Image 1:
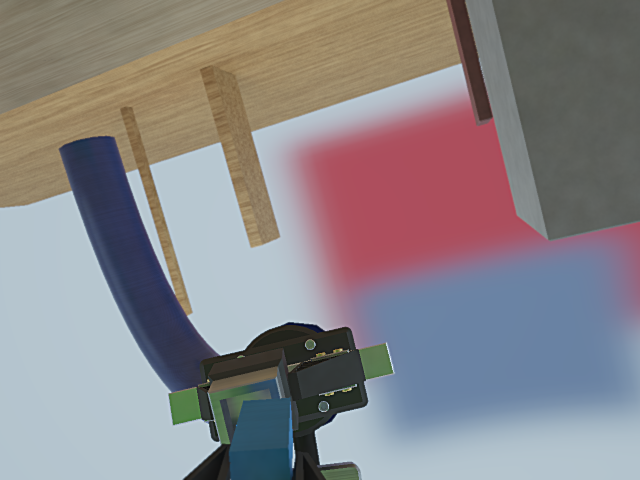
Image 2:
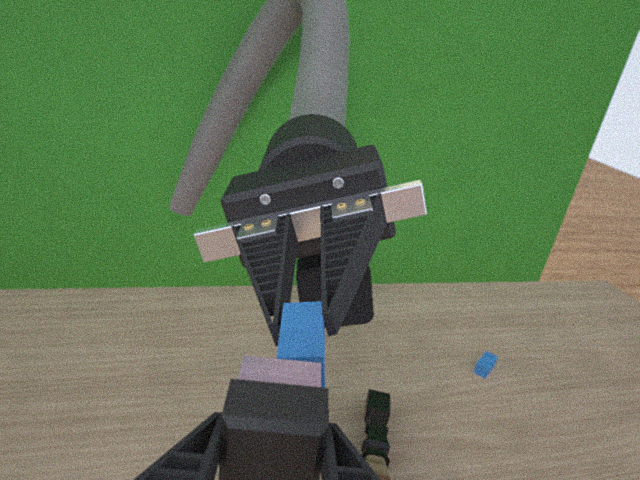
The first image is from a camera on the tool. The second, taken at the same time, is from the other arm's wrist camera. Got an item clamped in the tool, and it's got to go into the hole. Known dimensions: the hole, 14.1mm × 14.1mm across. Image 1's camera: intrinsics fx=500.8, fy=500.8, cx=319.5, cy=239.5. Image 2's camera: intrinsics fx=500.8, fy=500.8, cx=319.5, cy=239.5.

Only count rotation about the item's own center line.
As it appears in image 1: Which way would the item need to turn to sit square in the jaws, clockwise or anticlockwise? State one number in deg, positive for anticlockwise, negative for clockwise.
-10.6
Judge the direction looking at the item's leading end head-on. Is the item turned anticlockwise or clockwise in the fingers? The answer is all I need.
Clockwise
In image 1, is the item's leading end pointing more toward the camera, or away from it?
Away
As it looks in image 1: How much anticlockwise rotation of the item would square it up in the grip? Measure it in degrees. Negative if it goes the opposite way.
-10.6
